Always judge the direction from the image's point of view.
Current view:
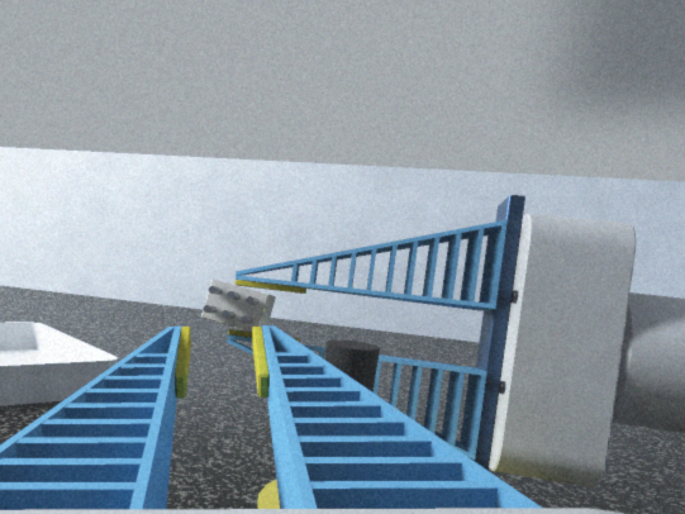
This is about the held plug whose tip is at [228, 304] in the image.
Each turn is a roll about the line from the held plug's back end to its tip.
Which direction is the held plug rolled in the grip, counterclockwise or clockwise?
clockwise
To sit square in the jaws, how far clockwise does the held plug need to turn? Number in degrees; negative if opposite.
-8
